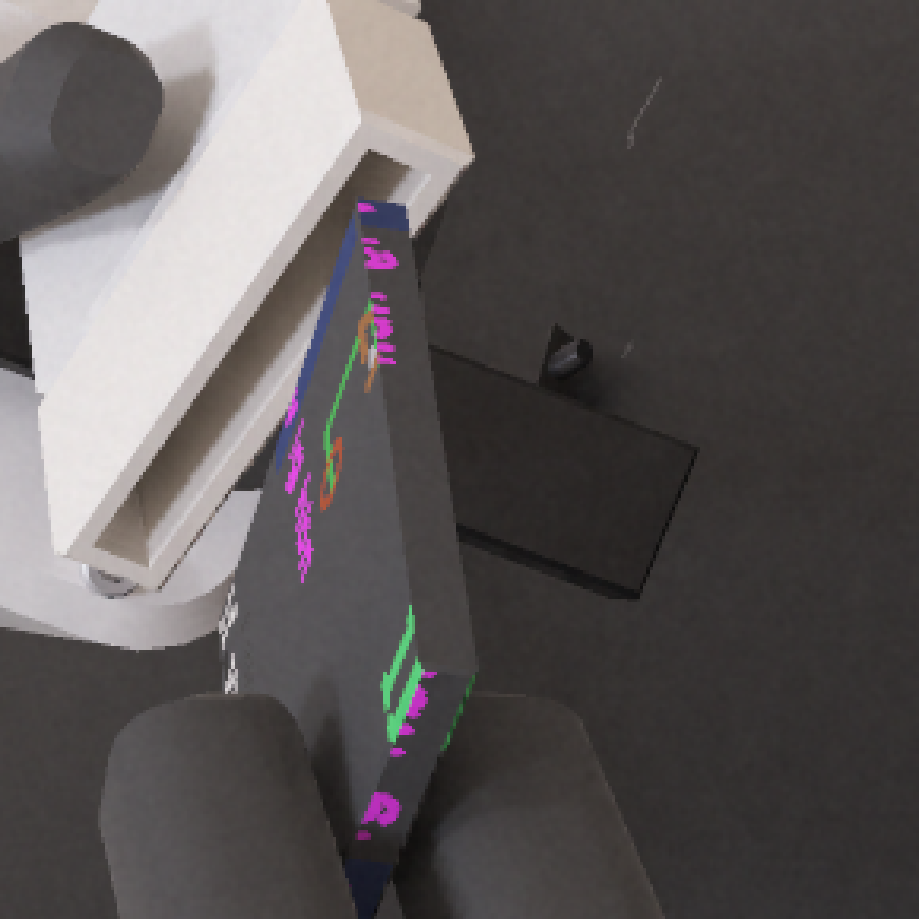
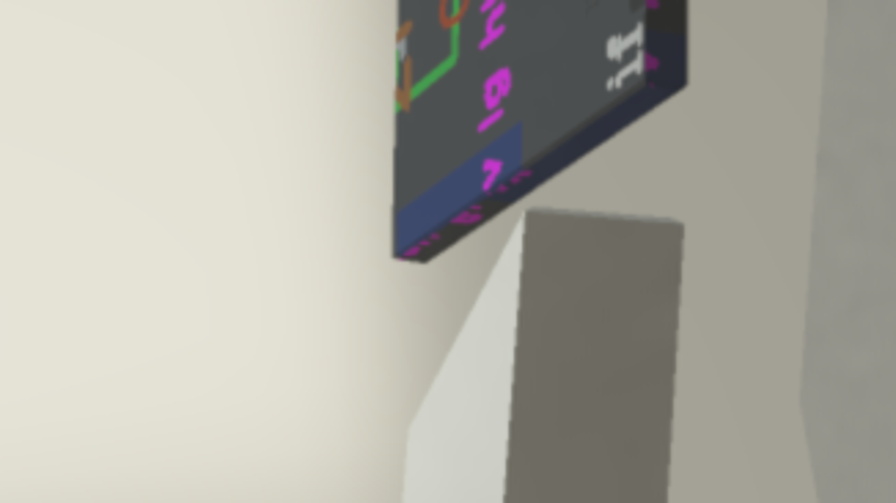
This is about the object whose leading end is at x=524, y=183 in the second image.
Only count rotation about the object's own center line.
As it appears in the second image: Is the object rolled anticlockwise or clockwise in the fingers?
anticlockwise
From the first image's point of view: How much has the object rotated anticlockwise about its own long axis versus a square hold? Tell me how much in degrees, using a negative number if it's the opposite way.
-5
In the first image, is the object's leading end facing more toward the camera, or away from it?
away
